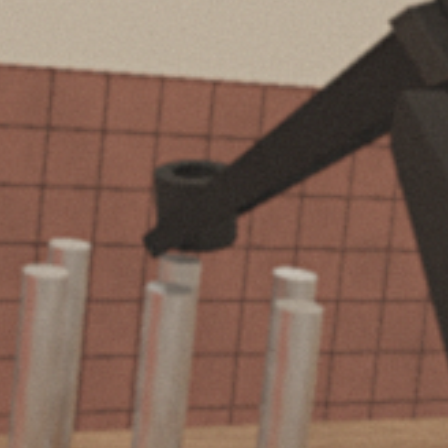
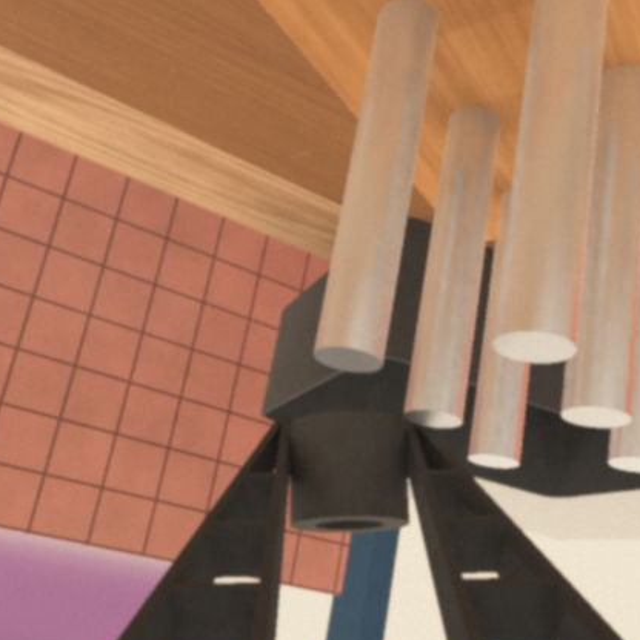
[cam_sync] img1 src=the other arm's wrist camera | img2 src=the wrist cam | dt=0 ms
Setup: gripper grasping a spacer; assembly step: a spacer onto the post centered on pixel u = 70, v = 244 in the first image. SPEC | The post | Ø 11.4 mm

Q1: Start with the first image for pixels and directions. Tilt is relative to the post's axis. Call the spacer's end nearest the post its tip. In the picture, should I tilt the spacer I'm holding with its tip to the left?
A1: Yes

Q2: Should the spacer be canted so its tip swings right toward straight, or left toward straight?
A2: Left

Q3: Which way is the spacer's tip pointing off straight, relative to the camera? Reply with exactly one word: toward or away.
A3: away

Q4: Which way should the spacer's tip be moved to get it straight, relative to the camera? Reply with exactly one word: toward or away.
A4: toward

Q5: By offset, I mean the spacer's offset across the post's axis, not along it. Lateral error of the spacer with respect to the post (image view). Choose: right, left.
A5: Right

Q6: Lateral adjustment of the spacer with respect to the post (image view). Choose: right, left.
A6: Left

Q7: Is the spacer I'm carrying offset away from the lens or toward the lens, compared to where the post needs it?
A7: It's offset away from the lens.

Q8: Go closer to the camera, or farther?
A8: Closer.
